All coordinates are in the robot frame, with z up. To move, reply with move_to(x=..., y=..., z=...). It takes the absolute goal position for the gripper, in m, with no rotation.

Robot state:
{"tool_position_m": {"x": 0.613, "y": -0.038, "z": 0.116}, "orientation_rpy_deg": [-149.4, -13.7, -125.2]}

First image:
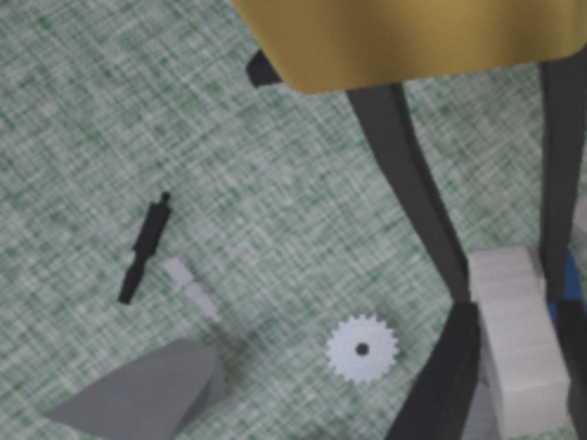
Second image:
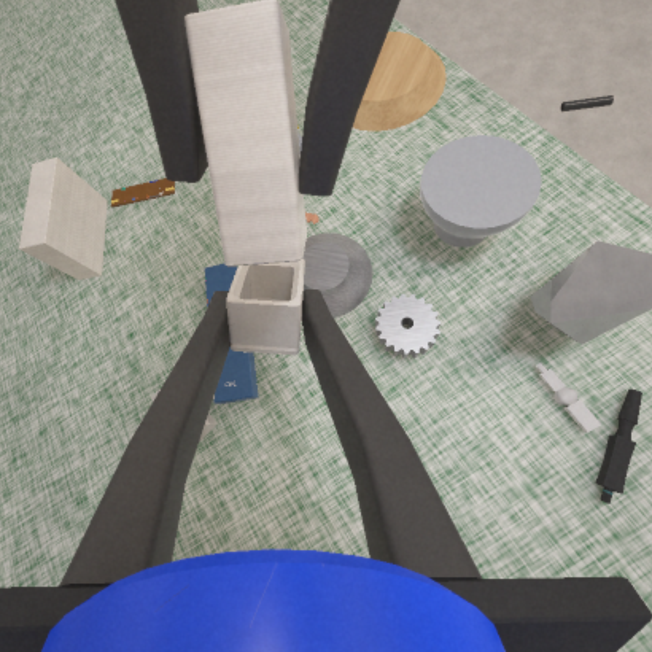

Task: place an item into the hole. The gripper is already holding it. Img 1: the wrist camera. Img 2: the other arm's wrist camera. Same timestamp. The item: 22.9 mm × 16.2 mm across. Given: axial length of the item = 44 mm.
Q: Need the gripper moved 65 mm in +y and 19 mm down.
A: move_to(x=0.613, y=0.027, z=0.097)
